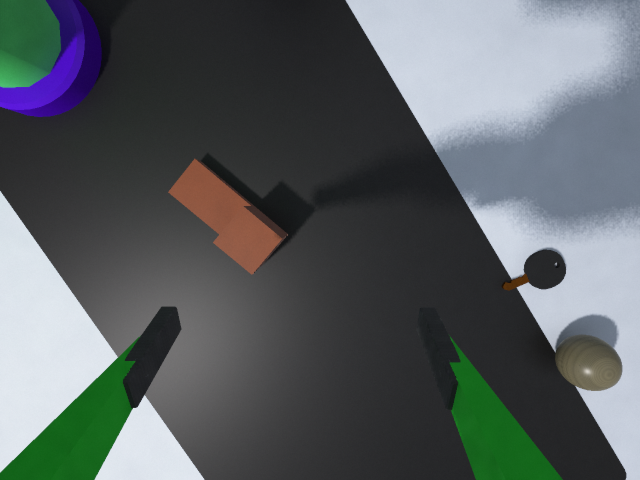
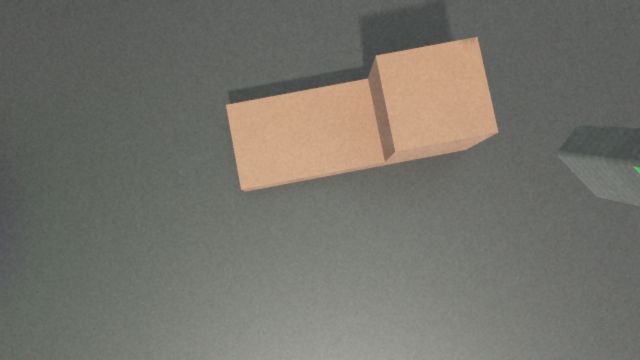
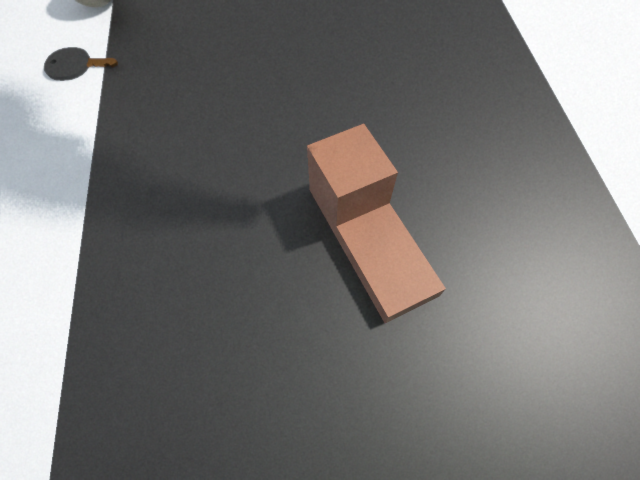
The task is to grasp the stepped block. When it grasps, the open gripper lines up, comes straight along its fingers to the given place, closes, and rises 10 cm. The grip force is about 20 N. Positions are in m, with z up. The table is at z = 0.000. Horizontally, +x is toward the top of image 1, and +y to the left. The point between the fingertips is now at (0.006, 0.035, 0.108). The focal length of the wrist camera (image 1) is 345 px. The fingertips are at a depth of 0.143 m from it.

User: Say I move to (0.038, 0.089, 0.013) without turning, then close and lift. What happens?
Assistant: It's held firmly, and lifts cleanly.

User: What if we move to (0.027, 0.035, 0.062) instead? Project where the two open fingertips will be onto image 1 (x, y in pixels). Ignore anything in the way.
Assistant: (213, 253) and (395, 253)

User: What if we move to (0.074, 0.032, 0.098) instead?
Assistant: (192, 155) and (424, 155)

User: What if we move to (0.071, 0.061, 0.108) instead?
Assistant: (109, 158) and (356, 158)

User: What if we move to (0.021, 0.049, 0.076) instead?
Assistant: (178, 268) and (373, 269)
